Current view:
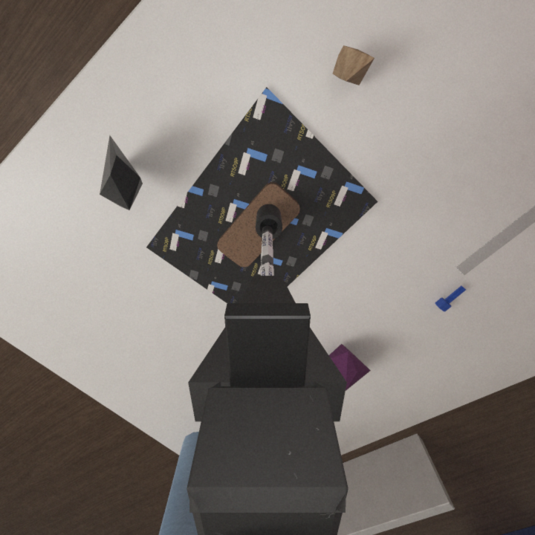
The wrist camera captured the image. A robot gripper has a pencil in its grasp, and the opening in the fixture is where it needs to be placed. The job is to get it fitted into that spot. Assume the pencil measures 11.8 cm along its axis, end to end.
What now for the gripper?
It's lined up and straight, so guide it straight in.
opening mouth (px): (268, 227)
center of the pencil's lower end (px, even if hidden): (267, 230)
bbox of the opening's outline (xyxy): [260, 219, 277, 235]
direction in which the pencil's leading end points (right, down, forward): [0.00, -0.45, 0.89]
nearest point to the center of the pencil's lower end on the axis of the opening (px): (268, 230)
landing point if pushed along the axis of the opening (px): (267, 227)
